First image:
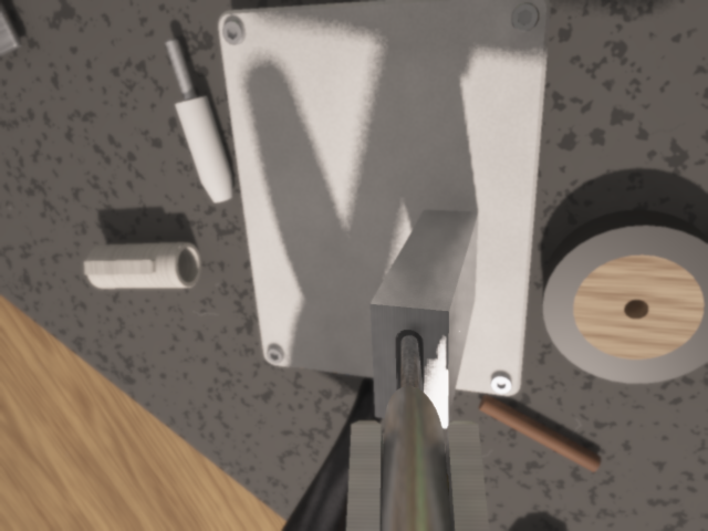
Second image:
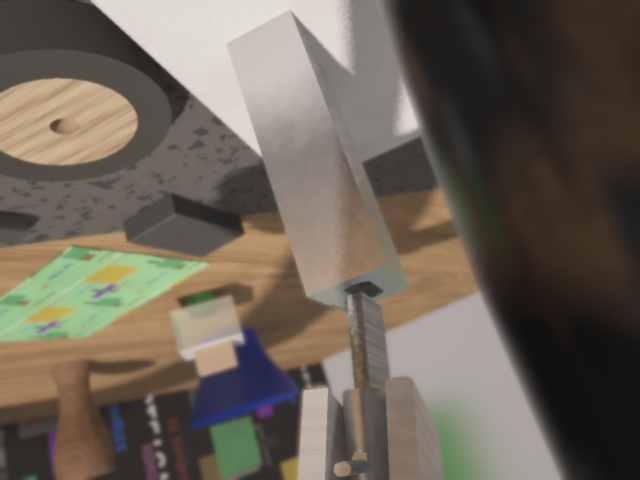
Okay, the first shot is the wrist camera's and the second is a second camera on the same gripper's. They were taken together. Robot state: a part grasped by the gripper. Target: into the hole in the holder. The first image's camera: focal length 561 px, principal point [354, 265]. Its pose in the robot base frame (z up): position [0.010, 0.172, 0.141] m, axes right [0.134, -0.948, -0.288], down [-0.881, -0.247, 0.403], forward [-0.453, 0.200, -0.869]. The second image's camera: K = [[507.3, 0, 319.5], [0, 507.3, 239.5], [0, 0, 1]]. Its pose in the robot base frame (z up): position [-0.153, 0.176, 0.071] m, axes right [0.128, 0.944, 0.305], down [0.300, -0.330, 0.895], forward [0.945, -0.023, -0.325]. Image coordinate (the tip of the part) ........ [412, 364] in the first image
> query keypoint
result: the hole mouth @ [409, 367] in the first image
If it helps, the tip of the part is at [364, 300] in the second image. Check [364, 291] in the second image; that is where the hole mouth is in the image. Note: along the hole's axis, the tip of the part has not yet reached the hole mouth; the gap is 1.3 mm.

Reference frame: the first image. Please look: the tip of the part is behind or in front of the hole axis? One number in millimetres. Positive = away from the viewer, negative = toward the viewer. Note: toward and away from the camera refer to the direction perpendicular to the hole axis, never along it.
-2

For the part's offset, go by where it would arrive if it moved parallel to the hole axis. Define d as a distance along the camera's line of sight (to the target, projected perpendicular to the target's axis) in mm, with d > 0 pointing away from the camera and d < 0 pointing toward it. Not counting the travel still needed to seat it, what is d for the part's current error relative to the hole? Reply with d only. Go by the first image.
-2

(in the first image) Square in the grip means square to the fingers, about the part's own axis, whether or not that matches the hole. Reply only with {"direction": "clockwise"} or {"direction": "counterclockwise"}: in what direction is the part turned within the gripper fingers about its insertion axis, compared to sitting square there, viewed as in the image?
{"direction": "counterclockwise"}

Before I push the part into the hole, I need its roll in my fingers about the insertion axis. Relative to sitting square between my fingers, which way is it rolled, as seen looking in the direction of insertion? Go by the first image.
Counterclockwise

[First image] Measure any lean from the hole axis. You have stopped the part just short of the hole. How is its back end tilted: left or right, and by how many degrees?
Right, 14°

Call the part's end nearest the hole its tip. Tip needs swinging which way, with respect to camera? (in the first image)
Away from the camera.

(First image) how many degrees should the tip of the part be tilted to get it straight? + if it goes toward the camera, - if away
-3°

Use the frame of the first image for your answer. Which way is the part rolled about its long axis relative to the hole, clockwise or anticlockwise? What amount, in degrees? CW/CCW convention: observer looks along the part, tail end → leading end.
anticlockwise, 5°

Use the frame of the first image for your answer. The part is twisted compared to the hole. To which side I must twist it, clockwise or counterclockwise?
Clockwise
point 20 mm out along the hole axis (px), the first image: [385, 435]
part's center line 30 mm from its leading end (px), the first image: [416, 500]
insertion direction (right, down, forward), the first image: [0.29, -0.40, 0.87]
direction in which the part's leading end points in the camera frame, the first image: [0.07, -0.52, 0.85]
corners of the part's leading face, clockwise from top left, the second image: [344, 293], [359, 290], [382, 306], [369, 309]
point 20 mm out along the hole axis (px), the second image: [401, 393]
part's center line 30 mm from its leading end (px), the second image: [382, 466]
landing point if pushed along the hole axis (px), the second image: [362, 294]
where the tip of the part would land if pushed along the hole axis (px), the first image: [413, 360]
